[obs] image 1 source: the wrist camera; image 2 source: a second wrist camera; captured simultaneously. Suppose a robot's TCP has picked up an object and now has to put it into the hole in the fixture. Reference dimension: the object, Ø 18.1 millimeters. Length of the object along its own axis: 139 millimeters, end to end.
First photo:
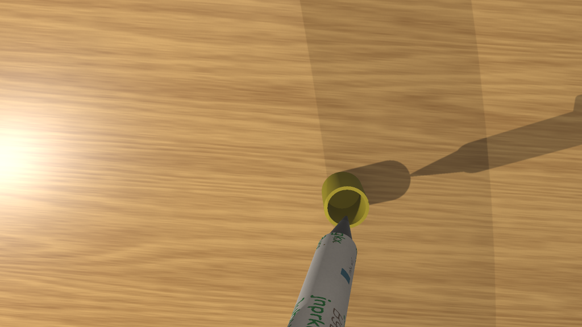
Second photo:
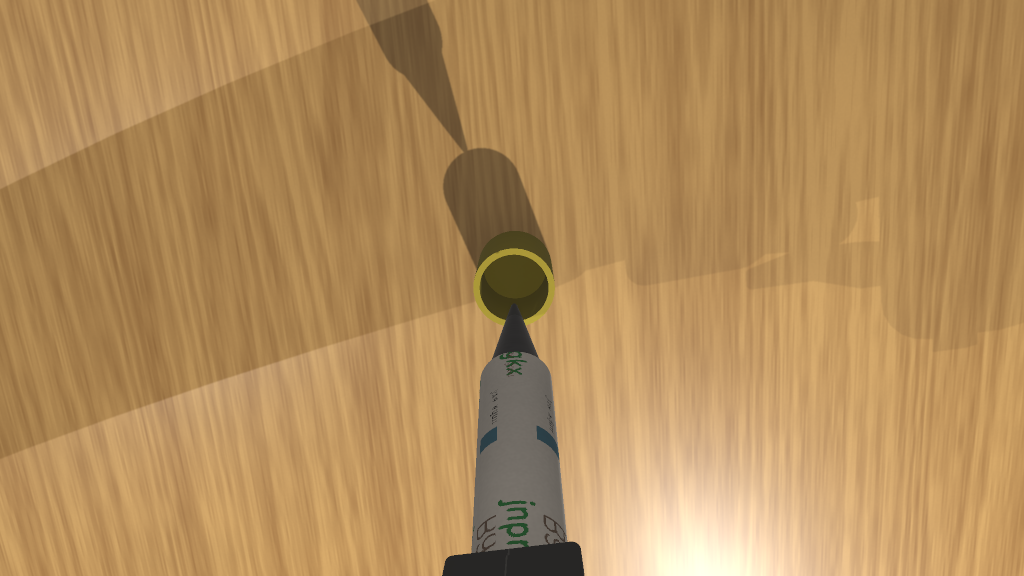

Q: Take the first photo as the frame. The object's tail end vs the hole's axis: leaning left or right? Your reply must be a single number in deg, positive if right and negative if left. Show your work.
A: Leading end at (346, 217)
50 mm back along its center line: (334, 260)
If it were straight, that would be at (357, 262)
The difference has a component of 22.3 px left
At about 2.32 px/mm, that's 22.3 / 2.32 = 9.6 mm
Its tail end leans asin(9.6 / 50) = 11° that way, so its leading end points right
So: -11
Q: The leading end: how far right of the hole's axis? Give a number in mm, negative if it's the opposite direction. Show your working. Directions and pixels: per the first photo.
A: Leading end at (346, 217), hole at (346, 207)
Gap along the axis ≈ 14.0 mm
Pushed straight in, it lands at (343, 207)
Its miss has a component of 2.8 px left
Scale that way ≈ 1.76 px/mm
Offset = 2.8 / 1.76 = 1.6 mm
So: -1.6
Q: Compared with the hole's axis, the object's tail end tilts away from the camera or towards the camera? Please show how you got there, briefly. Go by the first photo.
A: Leading end at (346, 217)
50 mm back along its center line: (334, 260)
If it were straight, that would be at (357, 262)
The difference has a component of 6.4 px towards the camera
At about 2.09 px/mm, that's 6.4 / 2.09 = 3.1 mm
Its tail end leans asin(3.1 / 50) = 4° that way, so its leading end points away from the camera
So: Towards
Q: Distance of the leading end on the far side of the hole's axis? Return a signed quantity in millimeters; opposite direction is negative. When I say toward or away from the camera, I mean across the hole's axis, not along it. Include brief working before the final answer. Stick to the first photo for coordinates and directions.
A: The first photo: leading end at (346, 217), hole at (346, 207)
The second photo: leading end at (514, 306), hole at (514, 288)
Let g be the gap along the axis, d the offset away from the first photo's camera, and s the offset to the right in the first photo
s ≈ -1.6 mm
In the first photo it looks 4.9 mm out along the axis: 0.38 g + 0.92 d + 0.01 s = 4.9
In the second photo it looks 5.4 mm out along the axis: 0.27 g - 0.43 d - 0.86 s = 5.4
Solving: g = 14.1 mm, d = -0.5 mm
So: -0.5
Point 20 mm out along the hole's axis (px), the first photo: (350, 221)
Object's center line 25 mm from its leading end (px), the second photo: (515, 350)
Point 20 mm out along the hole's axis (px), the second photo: (513, 306)
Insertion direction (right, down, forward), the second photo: [0.01, -0.27, 0.96]
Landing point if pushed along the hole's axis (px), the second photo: (514, 293)
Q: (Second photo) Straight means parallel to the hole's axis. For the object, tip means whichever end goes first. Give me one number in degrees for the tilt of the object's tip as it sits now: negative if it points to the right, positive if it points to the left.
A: +2°
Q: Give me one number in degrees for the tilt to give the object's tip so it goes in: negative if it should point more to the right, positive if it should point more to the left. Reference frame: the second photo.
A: -2°
